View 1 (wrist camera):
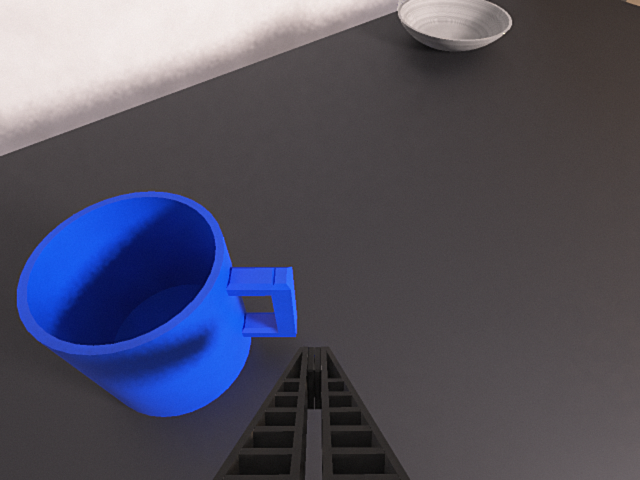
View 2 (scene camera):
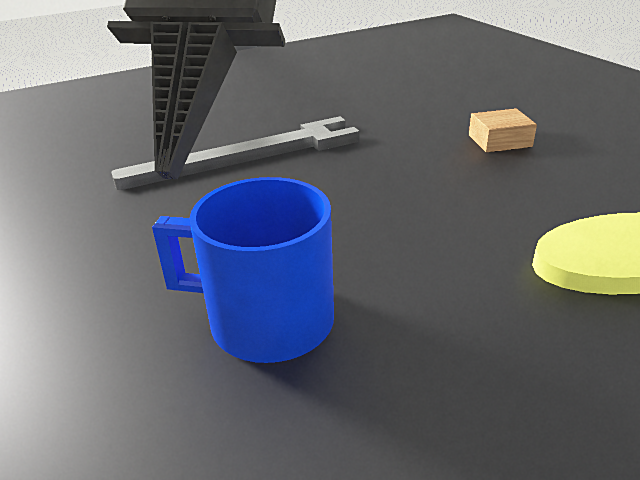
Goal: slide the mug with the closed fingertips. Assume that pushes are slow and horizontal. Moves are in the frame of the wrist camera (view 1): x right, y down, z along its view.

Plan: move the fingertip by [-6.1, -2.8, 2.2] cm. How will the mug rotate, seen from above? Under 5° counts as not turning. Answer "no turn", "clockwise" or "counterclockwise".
no turn

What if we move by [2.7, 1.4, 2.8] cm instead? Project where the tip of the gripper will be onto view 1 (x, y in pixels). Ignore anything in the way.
[378, 376]

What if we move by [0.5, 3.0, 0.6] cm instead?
[328, 439]
